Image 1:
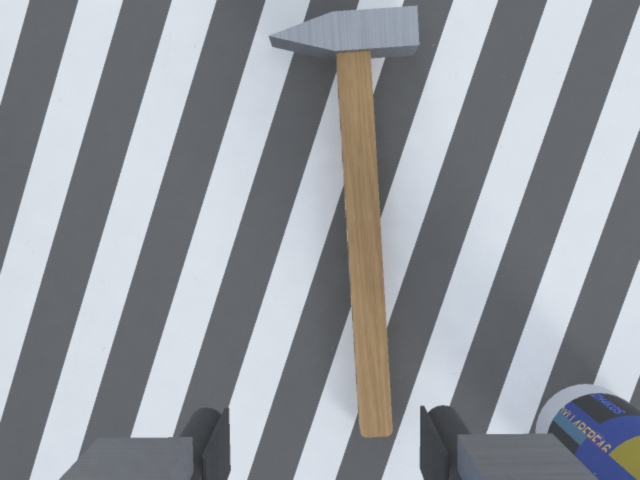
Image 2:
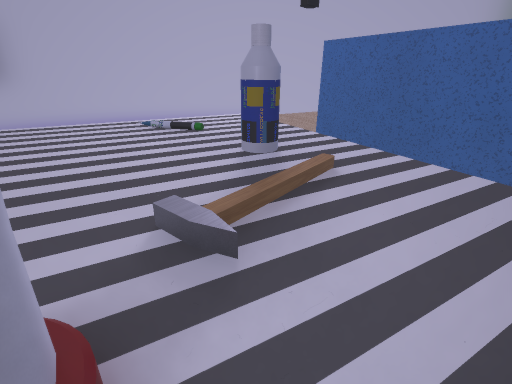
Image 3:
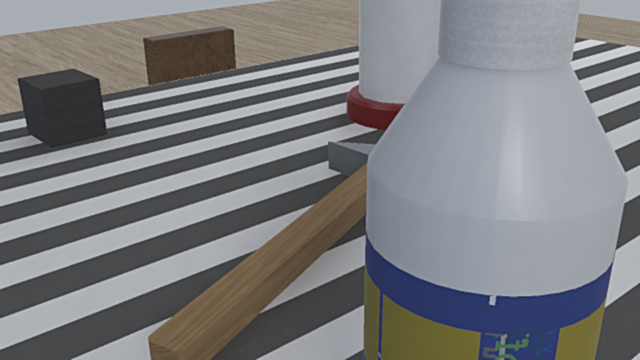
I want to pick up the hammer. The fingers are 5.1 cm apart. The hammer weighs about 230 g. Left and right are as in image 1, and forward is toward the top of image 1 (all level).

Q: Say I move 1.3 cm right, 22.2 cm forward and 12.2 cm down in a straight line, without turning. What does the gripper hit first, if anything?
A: Nothing
